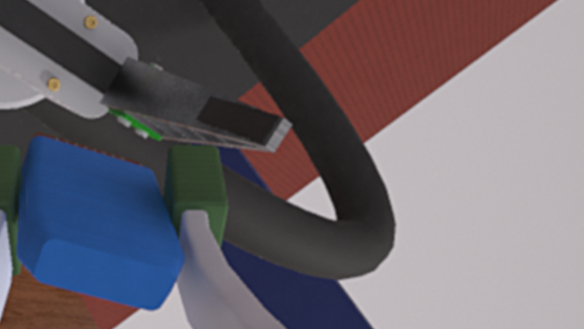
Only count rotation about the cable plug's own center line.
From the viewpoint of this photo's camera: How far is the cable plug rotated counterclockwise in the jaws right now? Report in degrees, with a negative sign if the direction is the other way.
-19
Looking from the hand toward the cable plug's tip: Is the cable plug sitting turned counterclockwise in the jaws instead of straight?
No
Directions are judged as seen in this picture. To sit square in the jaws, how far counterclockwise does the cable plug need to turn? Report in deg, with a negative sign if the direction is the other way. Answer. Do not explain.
19
